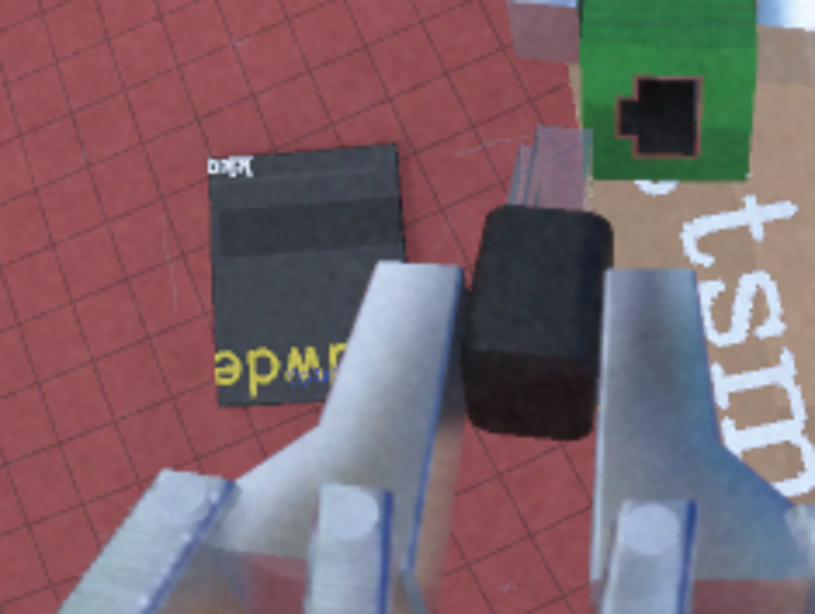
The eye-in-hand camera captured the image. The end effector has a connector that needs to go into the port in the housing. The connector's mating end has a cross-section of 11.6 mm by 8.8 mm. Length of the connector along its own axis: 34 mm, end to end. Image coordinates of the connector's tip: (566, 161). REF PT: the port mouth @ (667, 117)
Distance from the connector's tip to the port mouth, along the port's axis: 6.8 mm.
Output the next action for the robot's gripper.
Swing the connector's rear end 2.8 deg right, pivoting on its tip. Move the connector 12 mm right and 2 mm toward the camera. Then guide it straight in.

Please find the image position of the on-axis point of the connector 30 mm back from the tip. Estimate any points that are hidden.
(533, 363)

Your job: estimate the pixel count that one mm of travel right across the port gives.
8.1

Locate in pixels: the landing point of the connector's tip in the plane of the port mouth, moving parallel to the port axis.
(569, 124)
